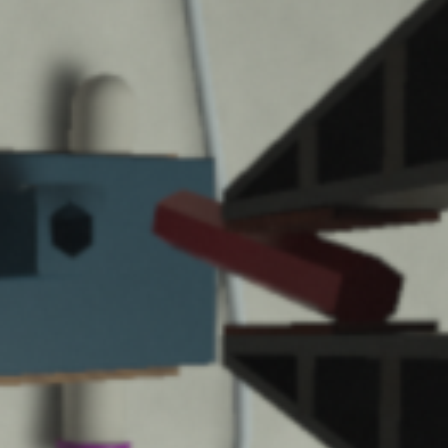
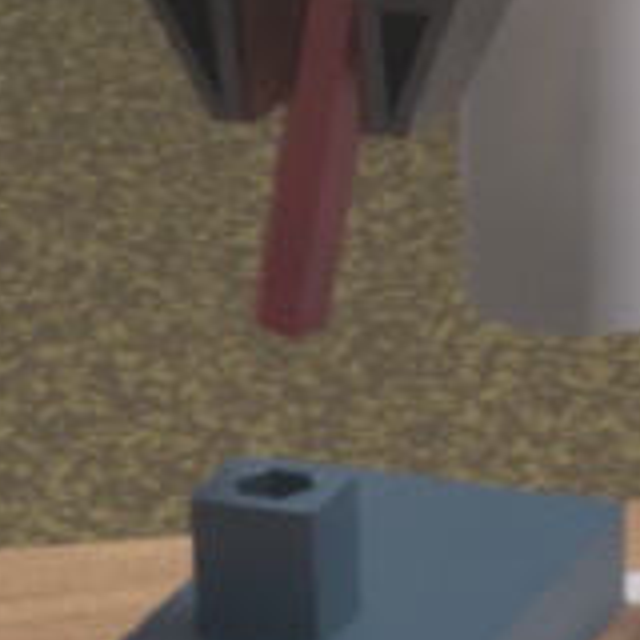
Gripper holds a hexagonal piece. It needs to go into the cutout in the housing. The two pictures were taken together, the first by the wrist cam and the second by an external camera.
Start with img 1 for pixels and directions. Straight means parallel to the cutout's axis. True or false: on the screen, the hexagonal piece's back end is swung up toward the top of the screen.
False
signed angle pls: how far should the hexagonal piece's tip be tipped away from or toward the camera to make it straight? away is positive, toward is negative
-17°
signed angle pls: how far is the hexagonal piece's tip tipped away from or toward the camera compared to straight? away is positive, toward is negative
+17°
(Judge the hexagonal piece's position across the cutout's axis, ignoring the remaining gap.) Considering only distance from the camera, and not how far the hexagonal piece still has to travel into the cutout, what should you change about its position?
Move it closer to the camera
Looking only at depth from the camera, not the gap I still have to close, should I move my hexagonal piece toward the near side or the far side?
Toward the near side.
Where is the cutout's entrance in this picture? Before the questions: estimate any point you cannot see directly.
(72, 229)
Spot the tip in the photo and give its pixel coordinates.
(177, 218)
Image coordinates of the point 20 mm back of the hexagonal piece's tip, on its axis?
(250, 247)
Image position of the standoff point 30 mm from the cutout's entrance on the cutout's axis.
(214, 208)
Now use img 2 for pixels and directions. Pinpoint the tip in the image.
(290, 313)
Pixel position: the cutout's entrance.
(274, 483)
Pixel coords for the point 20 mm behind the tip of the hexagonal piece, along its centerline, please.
(316, 161)
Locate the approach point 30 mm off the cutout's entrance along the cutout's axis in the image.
(264, 209)
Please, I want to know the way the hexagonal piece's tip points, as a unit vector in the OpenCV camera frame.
[-0.13, 0.71, 0.70]
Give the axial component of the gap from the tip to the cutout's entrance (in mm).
16.8
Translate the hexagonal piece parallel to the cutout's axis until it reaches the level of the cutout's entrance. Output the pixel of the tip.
(295, 464)
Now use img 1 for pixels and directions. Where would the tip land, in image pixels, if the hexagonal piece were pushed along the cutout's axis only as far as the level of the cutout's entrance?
(102, 229)
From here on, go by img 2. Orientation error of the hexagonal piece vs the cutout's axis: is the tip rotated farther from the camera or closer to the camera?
farther
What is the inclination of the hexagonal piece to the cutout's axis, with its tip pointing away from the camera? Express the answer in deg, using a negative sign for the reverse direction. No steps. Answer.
+20
